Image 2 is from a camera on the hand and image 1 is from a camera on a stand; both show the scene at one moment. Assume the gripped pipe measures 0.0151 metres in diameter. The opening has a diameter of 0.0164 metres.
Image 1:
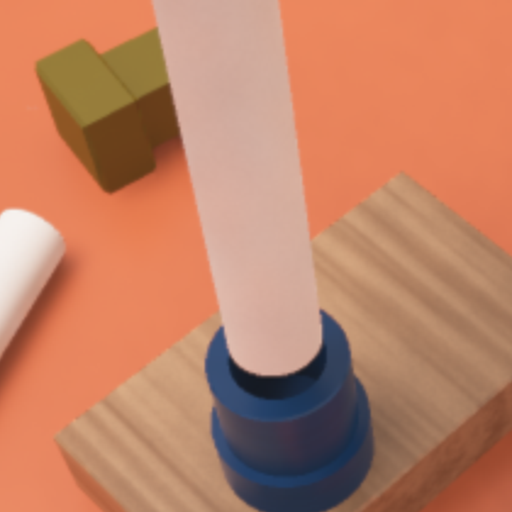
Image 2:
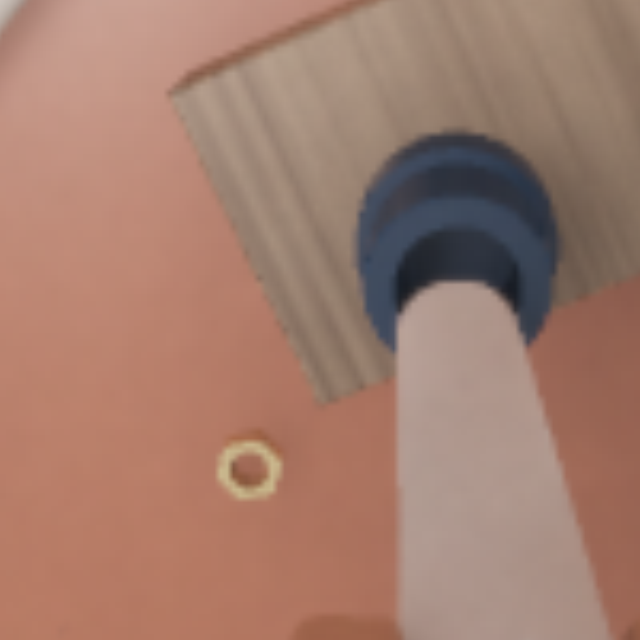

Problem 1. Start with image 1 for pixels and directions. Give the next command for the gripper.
Swing the gripped pipe's back end 3.7° to the near side, pivoting on its tip. Move the gripped pipe 3 mm to the far side. Then slide it straight in.
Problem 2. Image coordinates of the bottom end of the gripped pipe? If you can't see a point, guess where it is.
(275, 337)
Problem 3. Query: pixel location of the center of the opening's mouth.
(277, 357)
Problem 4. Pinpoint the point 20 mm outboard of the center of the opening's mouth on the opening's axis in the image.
(262, 287)
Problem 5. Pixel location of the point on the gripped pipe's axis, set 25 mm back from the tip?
(256, 232)
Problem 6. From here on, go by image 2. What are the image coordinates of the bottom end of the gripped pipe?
(457, 340)
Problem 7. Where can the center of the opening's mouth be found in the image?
(458, 288)
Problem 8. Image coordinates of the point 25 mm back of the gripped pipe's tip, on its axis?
(466, 400)
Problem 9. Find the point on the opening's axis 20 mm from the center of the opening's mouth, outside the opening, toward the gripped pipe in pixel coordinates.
(459, 338)
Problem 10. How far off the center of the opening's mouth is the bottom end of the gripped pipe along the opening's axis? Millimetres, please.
11 mm
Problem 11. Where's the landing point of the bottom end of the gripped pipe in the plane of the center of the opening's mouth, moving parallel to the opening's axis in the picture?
(456, 313)
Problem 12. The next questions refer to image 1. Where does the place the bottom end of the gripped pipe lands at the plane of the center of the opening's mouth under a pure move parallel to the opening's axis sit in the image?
(282, 373)
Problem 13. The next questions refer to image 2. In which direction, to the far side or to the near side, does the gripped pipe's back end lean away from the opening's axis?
Near side
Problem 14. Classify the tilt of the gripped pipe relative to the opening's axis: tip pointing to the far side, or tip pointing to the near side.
Far side
